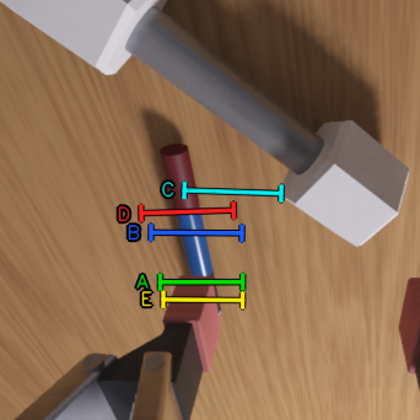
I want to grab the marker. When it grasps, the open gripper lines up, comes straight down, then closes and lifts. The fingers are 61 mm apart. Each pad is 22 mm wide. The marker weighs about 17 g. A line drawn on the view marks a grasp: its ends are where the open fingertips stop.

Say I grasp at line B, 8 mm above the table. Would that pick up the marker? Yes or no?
Yes
